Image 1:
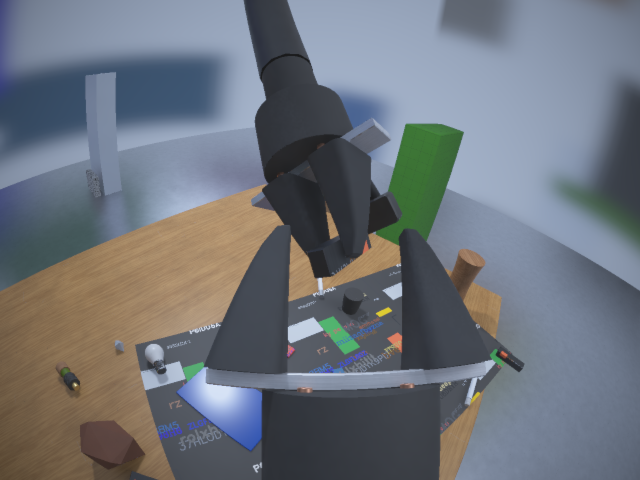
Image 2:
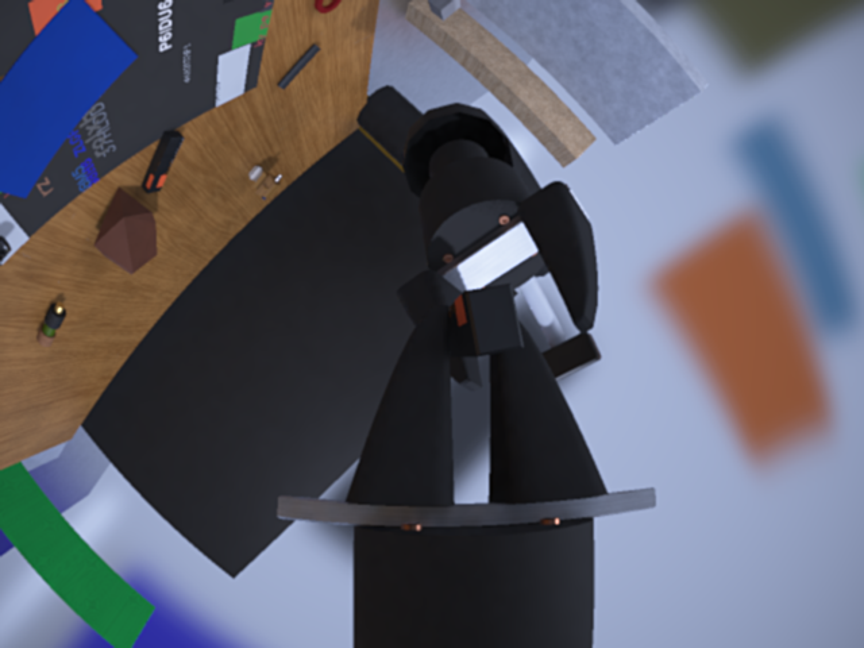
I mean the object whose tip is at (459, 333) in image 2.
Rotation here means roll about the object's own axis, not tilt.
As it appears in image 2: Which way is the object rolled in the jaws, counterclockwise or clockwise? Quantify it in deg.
Counterclockwise, 12 degrees

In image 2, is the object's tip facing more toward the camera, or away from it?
Away

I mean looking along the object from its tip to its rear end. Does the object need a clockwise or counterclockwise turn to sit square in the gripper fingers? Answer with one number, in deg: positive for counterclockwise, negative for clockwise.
+12

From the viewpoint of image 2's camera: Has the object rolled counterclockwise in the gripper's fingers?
Yes

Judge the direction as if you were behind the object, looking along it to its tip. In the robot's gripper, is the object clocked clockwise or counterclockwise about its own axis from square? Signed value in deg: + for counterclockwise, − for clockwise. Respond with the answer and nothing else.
+12
